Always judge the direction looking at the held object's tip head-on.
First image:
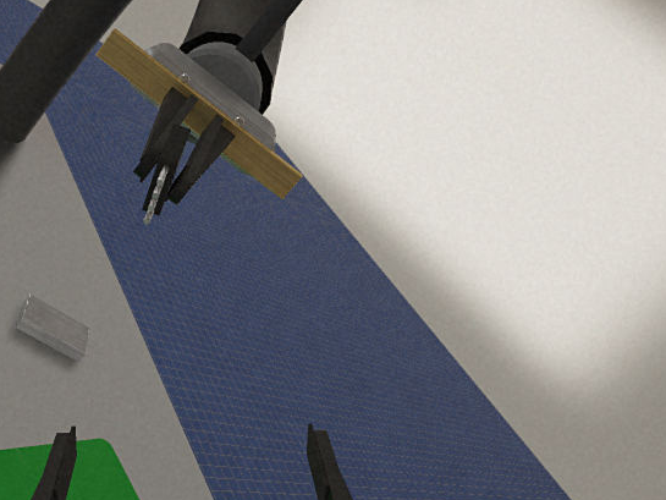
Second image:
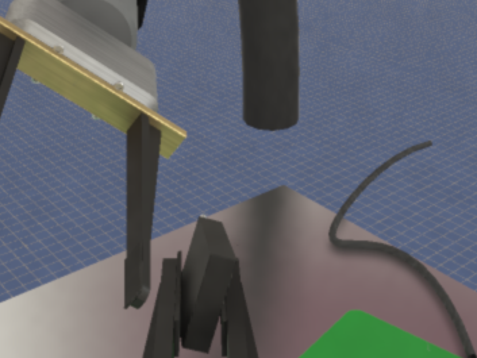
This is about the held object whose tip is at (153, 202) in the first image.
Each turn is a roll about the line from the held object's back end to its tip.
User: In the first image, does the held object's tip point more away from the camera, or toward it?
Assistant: toward
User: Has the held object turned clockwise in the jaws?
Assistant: no
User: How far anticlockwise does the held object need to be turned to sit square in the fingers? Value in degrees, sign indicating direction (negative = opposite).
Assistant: -16.8
